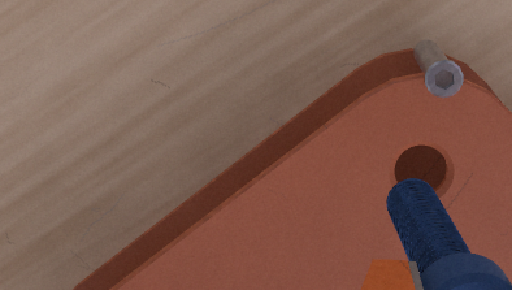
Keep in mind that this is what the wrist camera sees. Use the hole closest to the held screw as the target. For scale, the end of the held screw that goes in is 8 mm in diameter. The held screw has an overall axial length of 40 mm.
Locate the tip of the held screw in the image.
(411, 201)
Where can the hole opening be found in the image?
(421, 172)
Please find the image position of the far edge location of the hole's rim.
(429, 196)
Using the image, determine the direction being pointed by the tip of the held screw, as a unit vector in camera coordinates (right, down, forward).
[-0.09, -0.24, 0.97]
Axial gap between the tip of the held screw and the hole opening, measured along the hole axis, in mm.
18 mm
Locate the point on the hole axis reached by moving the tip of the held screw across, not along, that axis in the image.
(434, 206)
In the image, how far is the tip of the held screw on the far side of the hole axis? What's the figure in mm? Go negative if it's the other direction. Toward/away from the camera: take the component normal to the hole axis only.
-2
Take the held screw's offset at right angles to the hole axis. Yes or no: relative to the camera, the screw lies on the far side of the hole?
No
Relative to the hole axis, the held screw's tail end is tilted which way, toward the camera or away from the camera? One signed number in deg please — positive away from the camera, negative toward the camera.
4
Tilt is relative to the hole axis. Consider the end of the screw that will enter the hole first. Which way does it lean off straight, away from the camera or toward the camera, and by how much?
Toward the camera, 4°
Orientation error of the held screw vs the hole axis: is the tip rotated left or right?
Left
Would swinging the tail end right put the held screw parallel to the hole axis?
No
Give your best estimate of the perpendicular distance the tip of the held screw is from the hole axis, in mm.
4
